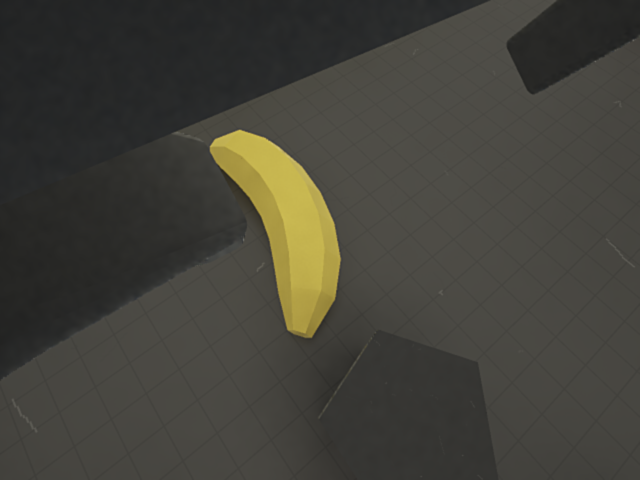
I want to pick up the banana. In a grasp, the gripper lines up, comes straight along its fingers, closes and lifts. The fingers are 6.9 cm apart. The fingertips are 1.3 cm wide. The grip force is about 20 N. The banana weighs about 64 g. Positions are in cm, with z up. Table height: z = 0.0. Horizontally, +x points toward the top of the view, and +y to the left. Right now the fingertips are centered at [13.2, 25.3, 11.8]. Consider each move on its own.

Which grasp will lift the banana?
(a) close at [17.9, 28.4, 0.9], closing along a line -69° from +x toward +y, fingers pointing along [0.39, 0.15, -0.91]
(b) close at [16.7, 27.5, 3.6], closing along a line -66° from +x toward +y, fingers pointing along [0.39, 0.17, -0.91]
(a)
